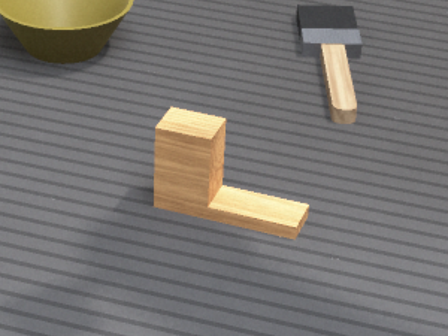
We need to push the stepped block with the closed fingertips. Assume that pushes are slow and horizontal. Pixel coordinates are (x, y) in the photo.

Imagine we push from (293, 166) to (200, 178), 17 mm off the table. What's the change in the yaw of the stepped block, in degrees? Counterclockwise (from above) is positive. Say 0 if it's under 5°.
16
